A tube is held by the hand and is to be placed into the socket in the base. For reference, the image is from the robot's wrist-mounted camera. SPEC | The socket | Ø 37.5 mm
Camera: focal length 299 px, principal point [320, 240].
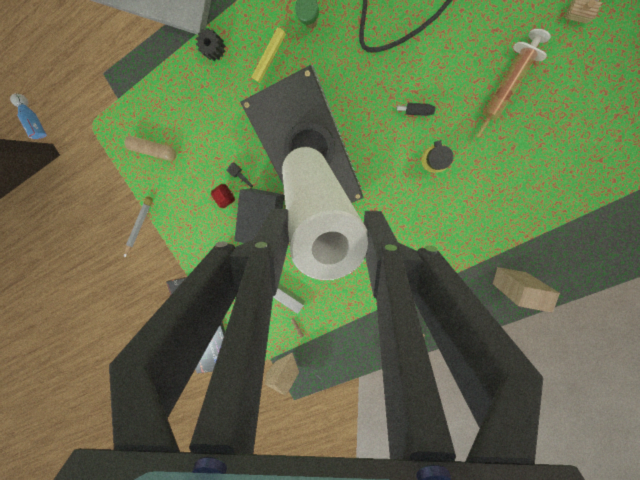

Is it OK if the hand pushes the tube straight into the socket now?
Not yet. Swing the tube's rear end 9 degrees left, pivoting on its tip. Shift the tube 3.8 mm up in the image. Then push it straight in.
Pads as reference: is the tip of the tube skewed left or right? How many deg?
Left, 9 degrees
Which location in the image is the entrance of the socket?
[309, 149]
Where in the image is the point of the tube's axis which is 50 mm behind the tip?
[311, 191]
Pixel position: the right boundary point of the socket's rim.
[328, 149]
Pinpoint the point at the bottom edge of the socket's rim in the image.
[309, 168]
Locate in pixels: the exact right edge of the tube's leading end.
[327, 169]
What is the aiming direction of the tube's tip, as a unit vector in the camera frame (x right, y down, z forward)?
[-0.14, -0.48, 0.86]
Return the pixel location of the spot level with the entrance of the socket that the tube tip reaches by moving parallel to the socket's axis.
[309, 153]
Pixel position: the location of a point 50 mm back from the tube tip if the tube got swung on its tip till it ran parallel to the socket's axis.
[299, 190]
